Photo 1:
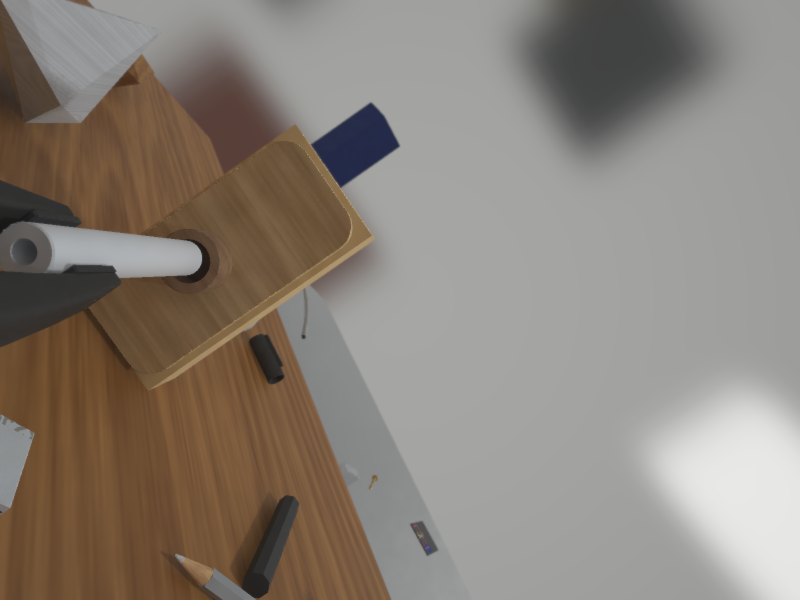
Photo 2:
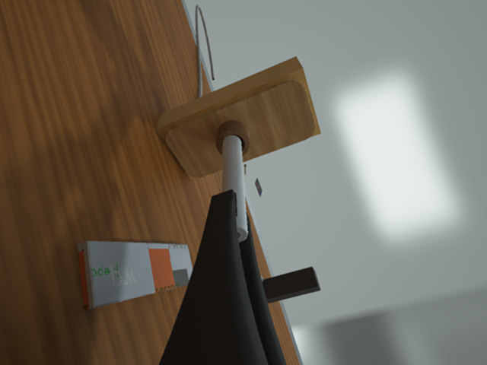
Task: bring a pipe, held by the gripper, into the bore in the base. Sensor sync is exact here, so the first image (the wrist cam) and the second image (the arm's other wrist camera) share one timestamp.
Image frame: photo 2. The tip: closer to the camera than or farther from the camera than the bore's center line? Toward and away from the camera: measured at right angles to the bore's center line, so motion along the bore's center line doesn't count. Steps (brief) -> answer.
Photo 2: tip at x=231, y=143, bore at x=233, y=144
Photo 1: tip at x=184, y=257, bore at x=188, y=261
Let g be the gap along the axis, d the offset away from photo 2's camera, and s the offset to the right in photo 2
s ≈ -0.9 mm
In photo 2 it looks -1.2 mm out along the axis: 0.53 g + 0.85 d = -1.2
In photo 1 it looks -1.2 mm across the axis (down is positive): 0.97 d - 0.26 s = -1.2
Solving: g = 0.1 mm, d = -1.5 mm
Answer: closer

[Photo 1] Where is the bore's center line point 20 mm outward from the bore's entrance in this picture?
x=164, y=260

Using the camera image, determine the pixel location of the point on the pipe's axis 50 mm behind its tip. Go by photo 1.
x=114, y=255

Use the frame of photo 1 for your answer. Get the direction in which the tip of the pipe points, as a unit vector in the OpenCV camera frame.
[0.01, -0.06, 1.00]

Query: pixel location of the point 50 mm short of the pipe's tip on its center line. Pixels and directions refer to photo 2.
x=233, y=187

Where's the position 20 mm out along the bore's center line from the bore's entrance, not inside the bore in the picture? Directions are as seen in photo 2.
x=233, y=160

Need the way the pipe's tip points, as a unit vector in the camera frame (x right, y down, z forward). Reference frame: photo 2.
[-0.04, -0.64, 0.76]

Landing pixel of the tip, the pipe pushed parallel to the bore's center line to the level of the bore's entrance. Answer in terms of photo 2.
x=231, y=143

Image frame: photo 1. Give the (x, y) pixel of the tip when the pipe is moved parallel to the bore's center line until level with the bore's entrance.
x=184, y=257
